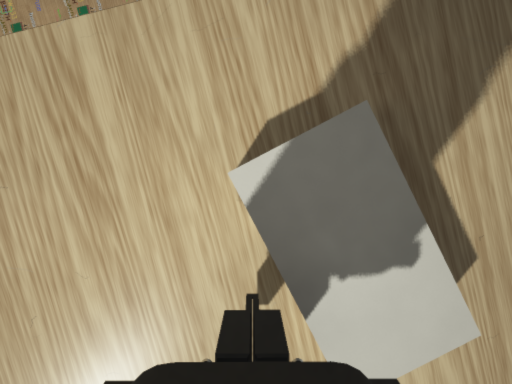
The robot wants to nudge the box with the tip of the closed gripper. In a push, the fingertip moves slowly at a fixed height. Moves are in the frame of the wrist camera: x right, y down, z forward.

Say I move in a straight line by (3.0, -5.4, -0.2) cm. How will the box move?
It slides, and turns clockwise by about 25° (seen from above).
